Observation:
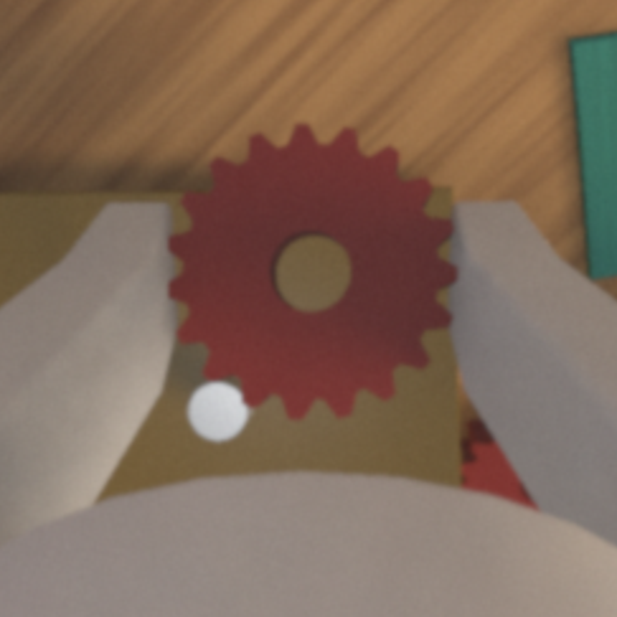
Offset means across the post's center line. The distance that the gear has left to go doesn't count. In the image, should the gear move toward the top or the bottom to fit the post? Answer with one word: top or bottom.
bottom

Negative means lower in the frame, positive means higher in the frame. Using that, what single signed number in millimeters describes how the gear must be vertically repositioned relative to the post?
-18.9 mm

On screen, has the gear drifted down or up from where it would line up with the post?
Up

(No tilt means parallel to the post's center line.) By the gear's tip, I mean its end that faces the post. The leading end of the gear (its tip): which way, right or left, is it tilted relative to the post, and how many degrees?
Right, 4°

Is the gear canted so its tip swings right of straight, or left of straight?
Right

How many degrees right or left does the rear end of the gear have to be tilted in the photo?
4° right.

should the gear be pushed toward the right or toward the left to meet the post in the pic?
toward the left

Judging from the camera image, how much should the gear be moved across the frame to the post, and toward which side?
13.5 mm toward the left
